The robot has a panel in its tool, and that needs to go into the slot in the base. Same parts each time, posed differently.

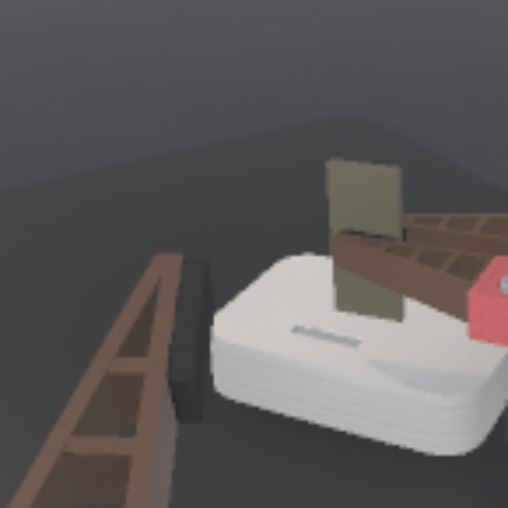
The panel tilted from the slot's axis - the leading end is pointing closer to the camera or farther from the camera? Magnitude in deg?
1 deg farther
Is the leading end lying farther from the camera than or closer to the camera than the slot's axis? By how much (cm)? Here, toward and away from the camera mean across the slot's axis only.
0.88 cm closer
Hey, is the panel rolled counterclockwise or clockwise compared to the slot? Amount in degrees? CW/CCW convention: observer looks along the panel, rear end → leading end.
3 deg counterclockwise
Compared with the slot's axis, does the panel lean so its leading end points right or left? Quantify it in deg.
2 deg right
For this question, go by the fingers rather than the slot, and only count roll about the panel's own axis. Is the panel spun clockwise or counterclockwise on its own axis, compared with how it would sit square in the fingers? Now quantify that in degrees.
3 deg counterclockwise

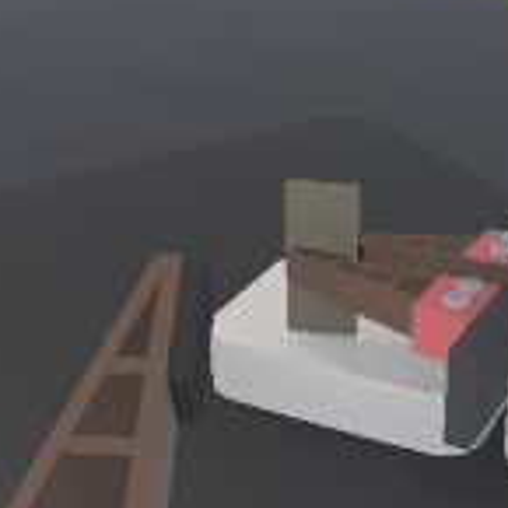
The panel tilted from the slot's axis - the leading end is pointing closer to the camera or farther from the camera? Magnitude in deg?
3 deg closer
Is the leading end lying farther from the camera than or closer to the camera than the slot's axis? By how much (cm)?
0.23 cm closer
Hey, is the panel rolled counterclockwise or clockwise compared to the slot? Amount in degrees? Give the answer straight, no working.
15 deg counterclockwise
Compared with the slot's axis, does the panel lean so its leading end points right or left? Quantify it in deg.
1 deg left
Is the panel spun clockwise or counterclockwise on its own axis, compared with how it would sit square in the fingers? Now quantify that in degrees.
15 deg counterclockwise

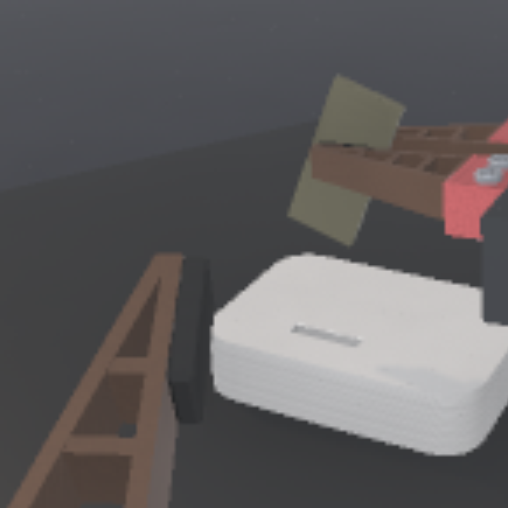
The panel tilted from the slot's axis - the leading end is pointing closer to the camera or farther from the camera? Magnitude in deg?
9 deg farther
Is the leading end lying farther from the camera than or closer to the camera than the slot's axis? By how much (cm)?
0.21 cm farther
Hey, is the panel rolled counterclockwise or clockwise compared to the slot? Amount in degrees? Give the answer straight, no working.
5 deg counterclockwise
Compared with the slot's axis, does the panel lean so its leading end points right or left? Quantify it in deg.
18 deg left
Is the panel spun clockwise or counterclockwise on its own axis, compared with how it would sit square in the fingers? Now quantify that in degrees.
5 deg counterclockwise

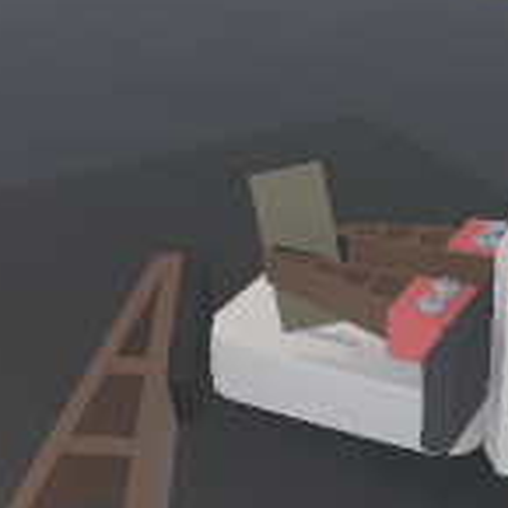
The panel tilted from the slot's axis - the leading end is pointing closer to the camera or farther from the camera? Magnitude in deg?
14 deg closer
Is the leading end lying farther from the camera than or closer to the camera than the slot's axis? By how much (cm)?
0.72 cm closer
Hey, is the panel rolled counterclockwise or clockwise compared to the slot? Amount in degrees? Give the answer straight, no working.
28 deg counterclockwise
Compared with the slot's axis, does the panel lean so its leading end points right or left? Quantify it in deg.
10 deg right
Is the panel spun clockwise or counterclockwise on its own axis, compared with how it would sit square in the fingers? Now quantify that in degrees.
29 deg counterclockwise

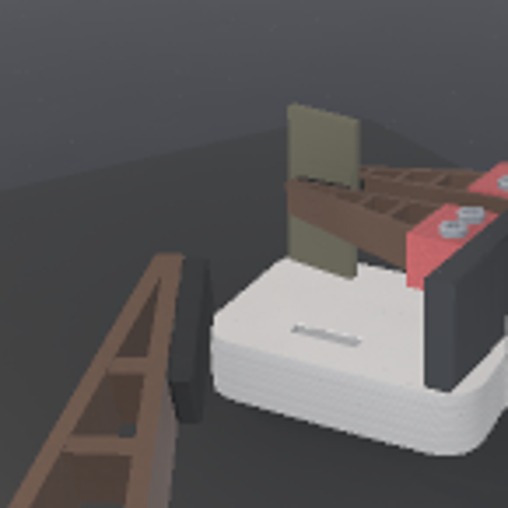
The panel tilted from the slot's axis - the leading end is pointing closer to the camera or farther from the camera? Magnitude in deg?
3 deg farther
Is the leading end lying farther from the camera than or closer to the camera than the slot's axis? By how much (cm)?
1.05 cm closer
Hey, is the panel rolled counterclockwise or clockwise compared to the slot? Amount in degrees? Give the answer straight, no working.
7 deg clockwise
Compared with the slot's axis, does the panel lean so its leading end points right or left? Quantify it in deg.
1 deg left
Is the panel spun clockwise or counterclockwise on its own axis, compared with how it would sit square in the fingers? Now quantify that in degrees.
1 deg clockwise

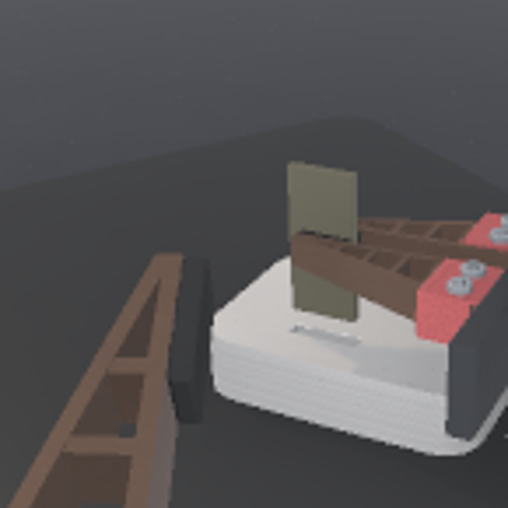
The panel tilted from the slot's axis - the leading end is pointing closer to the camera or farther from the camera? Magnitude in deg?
0 deg
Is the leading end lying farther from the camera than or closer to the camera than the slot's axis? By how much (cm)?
0.00 cm
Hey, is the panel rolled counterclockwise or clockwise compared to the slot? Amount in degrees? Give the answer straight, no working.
0 deg
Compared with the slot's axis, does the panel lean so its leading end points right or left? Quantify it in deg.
0 deg
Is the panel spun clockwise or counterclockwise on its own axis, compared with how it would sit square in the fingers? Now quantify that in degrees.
0 deg

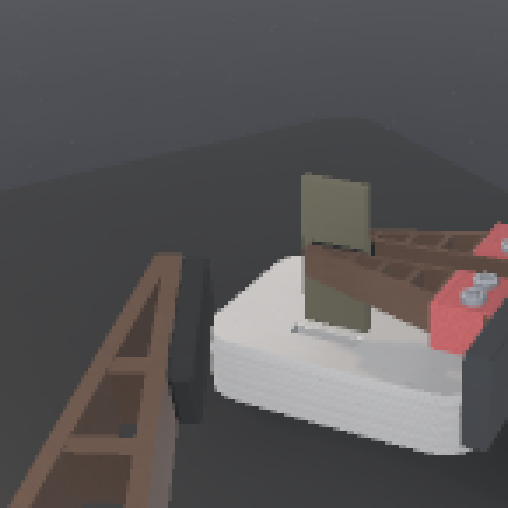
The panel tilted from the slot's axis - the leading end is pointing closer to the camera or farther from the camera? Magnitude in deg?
0 deg
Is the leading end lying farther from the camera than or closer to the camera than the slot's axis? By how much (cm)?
0.02 cm farther
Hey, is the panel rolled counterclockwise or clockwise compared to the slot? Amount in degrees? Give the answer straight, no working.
0 deg
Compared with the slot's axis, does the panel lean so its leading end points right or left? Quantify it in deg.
0 deg
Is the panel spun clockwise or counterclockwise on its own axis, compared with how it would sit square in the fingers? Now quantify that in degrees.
0 deg

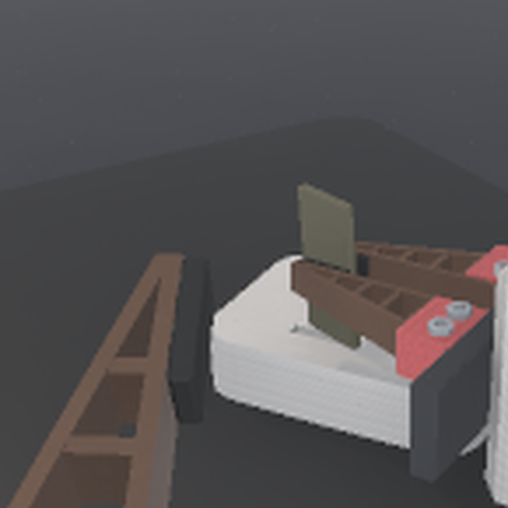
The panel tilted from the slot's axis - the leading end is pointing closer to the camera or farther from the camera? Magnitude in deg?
1 deg farther
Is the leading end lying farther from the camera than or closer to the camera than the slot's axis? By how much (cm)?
0.11 cm closer
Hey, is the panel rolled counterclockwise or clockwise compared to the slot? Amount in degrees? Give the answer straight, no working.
24 deg clockwise
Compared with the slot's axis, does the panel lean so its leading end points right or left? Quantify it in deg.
3 deg right
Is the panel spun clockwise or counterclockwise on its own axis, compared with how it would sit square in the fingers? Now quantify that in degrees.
16 deg clockwise
